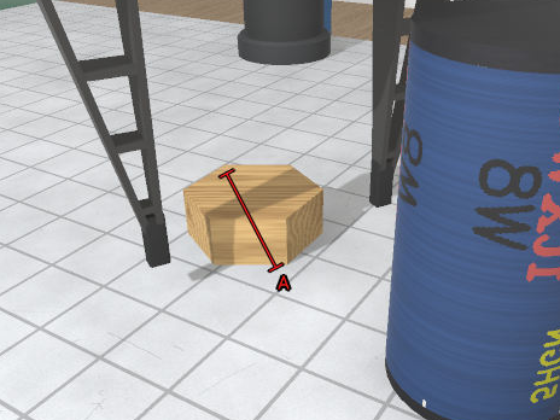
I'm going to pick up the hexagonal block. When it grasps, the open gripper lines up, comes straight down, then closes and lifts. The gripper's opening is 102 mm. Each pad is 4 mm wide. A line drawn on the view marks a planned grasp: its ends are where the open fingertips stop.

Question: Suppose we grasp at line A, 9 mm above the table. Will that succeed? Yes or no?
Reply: Yes
